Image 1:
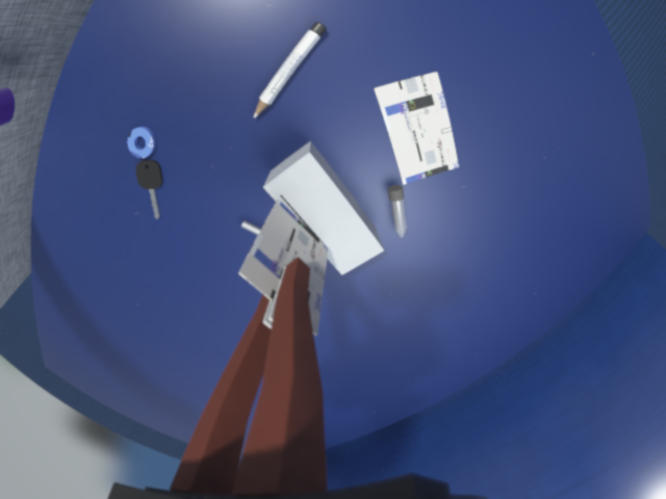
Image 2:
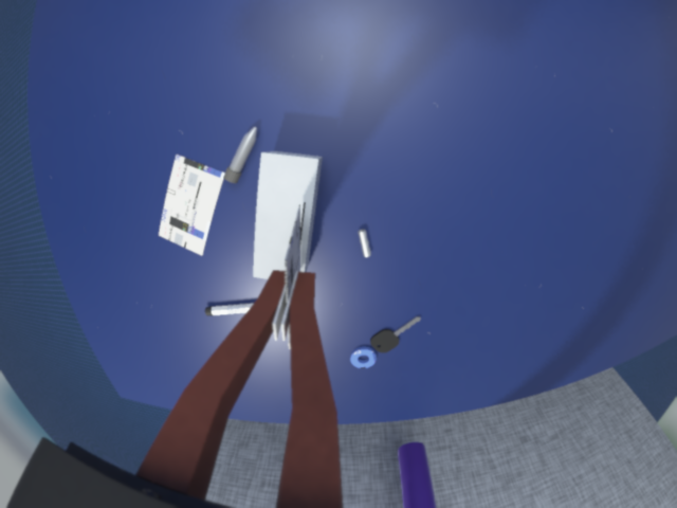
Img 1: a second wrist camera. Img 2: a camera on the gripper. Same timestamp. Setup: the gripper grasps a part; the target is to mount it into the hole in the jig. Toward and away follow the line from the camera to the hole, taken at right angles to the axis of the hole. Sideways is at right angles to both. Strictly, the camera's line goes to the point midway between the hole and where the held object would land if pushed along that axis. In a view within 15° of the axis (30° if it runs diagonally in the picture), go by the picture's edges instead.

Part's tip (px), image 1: (303, 224)
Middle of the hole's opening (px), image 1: (303, 221)
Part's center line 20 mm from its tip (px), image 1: (299, 238)
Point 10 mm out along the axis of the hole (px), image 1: (303, 228)
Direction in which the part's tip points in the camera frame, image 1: [0.07, -0.54, 0.84]
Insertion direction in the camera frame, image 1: [-0.03, -0.55, 0.84]
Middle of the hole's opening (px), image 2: (300, 237)
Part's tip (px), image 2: (299, 239)
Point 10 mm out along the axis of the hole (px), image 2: (298, 241)
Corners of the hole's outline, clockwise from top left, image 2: (303, 203), (305, 203), (298, 269), (296, 268)
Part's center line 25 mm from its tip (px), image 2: (297, 254)
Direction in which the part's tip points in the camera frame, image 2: [-0.03, -0.43, 0.90]
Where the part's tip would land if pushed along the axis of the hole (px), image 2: (300, 237)
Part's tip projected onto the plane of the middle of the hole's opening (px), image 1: (303, 221)

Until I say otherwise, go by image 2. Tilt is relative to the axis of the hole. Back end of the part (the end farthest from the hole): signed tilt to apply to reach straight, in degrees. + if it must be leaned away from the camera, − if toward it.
-2°

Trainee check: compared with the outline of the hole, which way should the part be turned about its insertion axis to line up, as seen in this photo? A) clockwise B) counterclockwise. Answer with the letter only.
A

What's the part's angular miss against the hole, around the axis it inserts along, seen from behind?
5 degrees counterclockwise

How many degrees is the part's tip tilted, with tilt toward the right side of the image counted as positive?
-5°

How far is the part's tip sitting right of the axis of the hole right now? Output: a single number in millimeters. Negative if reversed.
0
